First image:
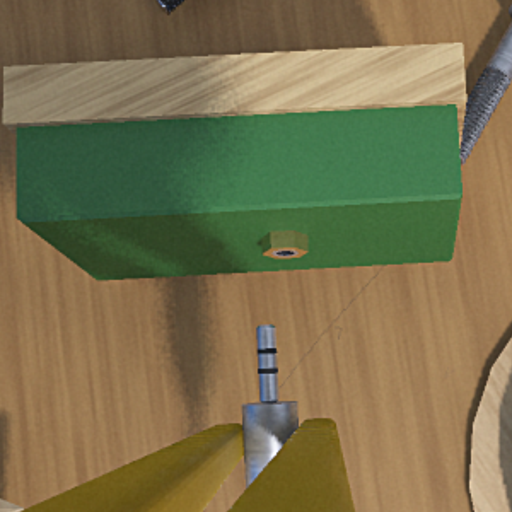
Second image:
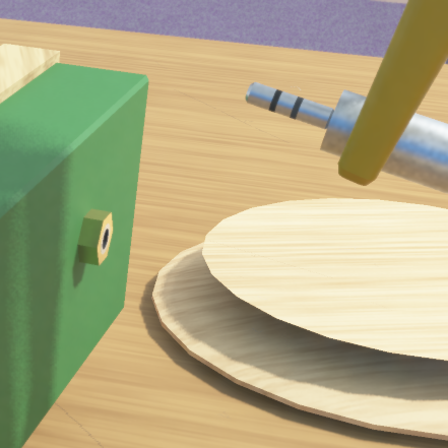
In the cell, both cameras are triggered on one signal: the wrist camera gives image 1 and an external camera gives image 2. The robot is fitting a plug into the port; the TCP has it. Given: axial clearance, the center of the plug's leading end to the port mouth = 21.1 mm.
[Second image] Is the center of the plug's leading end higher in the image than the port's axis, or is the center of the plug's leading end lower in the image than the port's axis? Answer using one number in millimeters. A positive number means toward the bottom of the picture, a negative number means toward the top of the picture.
-27.8
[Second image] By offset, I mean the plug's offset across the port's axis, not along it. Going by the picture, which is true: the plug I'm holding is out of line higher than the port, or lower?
higher
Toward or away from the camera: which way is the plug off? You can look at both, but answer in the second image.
Toward the camera
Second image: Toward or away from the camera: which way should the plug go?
Away from the camera
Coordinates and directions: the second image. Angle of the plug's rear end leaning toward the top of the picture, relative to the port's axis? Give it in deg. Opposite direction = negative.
-10
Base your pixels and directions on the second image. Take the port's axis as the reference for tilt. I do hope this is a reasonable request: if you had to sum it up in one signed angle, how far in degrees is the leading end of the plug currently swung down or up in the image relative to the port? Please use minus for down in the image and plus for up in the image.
+10°
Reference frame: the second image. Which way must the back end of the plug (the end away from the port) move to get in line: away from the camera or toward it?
Toward it
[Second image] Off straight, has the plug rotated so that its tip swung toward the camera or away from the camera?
Toward the camera
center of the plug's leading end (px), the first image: (265, 324)
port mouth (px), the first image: (285, 253)
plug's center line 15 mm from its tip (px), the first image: (269, 408)
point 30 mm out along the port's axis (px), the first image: (290, 394)
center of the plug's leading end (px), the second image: (248, 91)
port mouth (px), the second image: (105, 238)
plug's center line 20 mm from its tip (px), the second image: (369, 132)
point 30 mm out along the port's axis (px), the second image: (276, 269)
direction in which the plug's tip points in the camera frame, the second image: [-0.90, -0.37, 0.24]
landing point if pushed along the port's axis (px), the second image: (120, 73)
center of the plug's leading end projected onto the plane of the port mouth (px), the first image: (261, 211)
